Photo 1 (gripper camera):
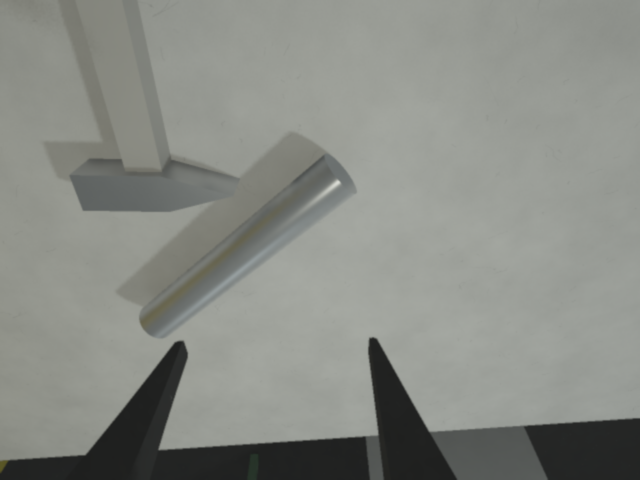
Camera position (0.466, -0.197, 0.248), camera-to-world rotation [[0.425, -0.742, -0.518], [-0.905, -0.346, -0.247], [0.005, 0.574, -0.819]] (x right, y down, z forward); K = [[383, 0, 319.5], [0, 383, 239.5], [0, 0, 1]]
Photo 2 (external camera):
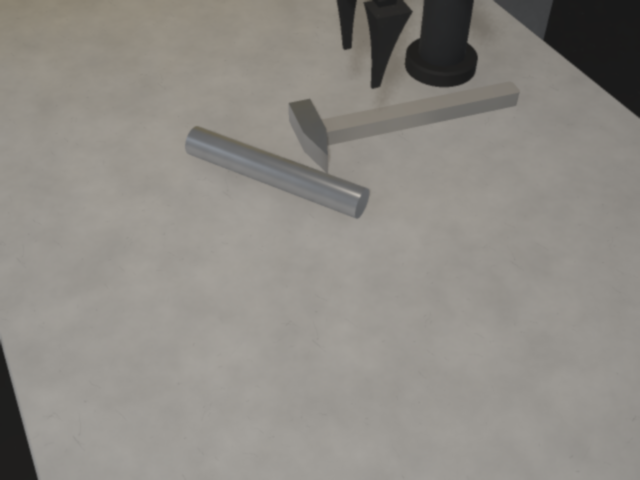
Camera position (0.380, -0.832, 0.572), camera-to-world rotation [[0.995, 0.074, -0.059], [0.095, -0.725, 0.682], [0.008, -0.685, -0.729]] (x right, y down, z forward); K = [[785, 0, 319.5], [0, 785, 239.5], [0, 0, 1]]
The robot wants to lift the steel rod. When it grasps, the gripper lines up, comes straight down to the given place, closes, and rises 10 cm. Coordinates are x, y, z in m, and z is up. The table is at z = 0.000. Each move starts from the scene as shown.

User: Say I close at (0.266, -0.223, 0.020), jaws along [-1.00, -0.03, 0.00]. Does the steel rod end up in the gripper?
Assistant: No

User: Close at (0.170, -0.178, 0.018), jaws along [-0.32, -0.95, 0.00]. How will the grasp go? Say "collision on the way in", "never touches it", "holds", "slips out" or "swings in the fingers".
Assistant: never touches it
